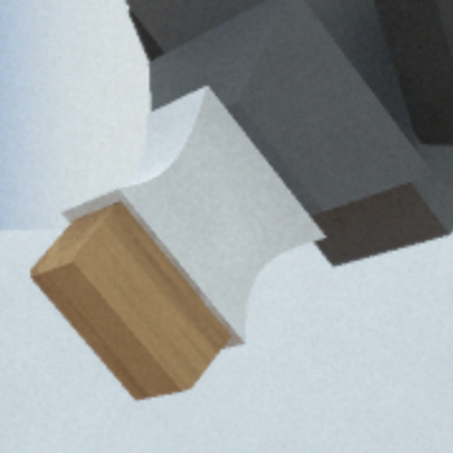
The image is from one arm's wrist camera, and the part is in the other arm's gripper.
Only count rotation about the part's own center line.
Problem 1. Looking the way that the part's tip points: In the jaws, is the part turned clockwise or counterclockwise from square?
Clockwise
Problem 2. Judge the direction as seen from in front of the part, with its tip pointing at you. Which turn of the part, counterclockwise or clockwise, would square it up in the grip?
Clockwise
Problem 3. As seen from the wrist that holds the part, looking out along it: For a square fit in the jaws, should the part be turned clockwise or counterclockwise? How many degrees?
Counterclockwise, 22 deg
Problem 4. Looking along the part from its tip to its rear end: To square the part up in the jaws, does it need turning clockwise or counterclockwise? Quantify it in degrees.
Clockwise, 22 deg
